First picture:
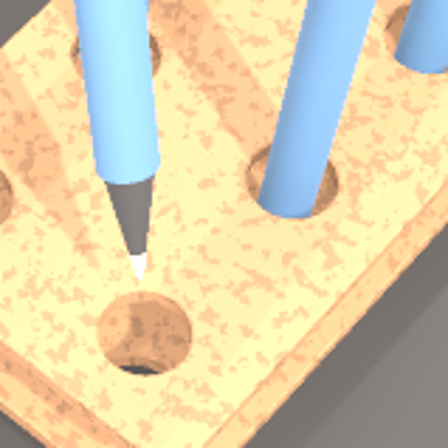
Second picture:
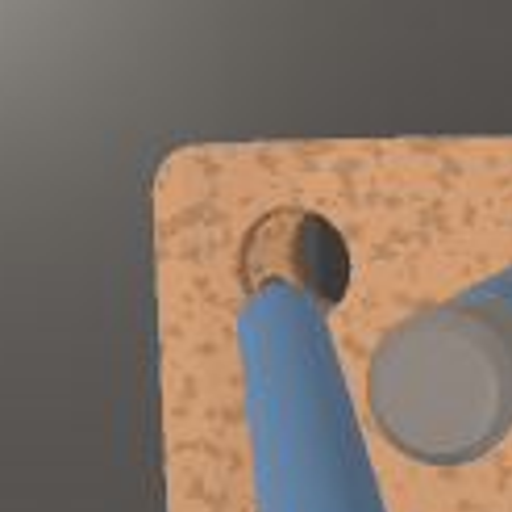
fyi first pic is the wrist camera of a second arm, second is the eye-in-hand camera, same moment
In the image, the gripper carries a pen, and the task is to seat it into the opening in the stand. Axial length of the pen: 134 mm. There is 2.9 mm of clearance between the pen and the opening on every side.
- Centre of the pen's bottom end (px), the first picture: (140, 277)
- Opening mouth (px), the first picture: (144, 331)
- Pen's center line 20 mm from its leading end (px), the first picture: (128, 166)
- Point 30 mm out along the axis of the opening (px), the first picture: (160, 232)
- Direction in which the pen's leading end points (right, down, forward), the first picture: [0.16, 0.71, 0.69]
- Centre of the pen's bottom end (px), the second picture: (270, 274)
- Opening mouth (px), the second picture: (292, 266)
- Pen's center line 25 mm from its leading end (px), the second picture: (284, 339)
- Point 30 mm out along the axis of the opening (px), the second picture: (210, 289)
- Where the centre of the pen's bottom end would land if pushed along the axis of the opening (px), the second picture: (307, 263)
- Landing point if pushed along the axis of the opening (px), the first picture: (133, 325)
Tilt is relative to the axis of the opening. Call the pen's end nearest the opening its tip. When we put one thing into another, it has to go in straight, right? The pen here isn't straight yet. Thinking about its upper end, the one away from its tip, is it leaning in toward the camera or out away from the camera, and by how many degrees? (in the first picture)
Out away from the camera, 22 degrees.
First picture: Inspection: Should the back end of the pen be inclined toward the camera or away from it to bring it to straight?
The back end should be inclined 22° toward the camera.
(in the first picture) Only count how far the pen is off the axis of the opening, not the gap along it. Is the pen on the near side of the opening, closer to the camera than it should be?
No
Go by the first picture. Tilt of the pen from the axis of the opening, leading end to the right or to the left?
Right
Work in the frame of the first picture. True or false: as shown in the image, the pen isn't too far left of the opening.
False
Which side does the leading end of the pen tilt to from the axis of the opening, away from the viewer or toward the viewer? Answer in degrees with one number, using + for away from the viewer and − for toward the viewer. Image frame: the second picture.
19
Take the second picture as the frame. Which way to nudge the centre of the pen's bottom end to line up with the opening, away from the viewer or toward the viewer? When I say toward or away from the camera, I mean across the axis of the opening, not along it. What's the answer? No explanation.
Away
